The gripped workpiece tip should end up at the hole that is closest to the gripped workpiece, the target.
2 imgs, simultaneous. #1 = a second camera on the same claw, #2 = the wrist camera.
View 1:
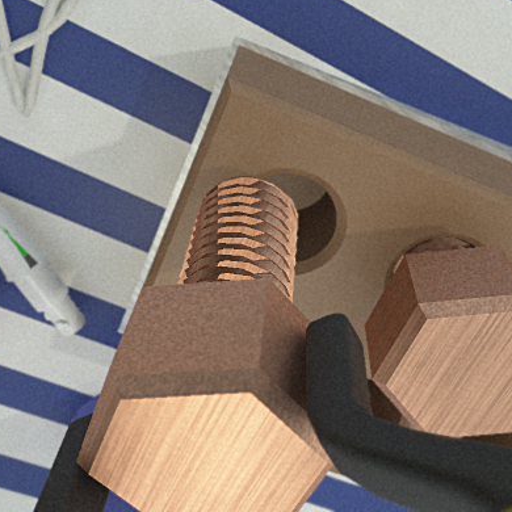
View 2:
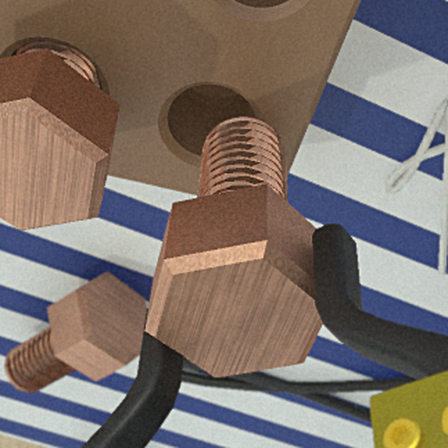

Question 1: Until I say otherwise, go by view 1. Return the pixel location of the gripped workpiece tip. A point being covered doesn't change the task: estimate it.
(248, 215)
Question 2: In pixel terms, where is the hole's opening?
(286, 224)
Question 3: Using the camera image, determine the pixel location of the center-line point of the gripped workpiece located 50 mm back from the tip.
(214, 418)
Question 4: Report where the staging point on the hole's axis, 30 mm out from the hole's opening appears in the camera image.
(282, 306)
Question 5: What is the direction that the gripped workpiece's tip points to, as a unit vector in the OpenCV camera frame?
[0.03, -0.54, 0.84]
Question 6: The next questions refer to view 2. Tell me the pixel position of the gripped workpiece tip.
(244, 151)
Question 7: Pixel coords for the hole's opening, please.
(211, 128)
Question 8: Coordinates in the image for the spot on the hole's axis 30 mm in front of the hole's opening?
(203, 215)
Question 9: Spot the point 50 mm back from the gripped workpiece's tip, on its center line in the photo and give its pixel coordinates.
(239, 292)
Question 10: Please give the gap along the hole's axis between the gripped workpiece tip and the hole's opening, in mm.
4.5 mm
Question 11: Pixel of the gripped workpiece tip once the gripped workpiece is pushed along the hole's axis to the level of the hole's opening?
(244, 139)
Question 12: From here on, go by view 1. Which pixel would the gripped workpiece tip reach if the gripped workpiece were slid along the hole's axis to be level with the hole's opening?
(250, 205)
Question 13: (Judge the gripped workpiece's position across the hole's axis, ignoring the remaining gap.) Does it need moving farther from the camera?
Yes.
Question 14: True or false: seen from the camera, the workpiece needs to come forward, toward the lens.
False
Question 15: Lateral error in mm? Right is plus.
-7.8 mm
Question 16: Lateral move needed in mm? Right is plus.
7.8 mm
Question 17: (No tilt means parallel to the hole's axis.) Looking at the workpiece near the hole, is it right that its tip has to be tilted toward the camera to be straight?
No
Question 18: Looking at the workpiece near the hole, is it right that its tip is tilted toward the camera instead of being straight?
Yes
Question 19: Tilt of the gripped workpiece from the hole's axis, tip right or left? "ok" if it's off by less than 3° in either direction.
ok
